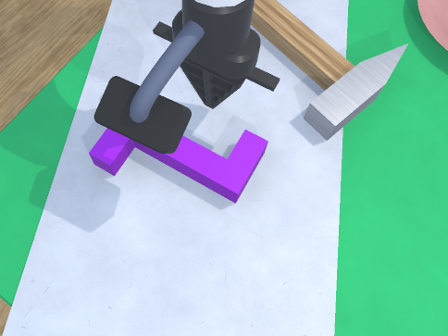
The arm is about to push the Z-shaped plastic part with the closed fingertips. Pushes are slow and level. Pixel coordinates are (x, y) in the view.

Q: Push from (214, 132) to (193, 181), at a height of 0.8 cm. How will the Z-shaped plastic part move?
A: It slides, and turns clockwise by about 25° (seen from above).
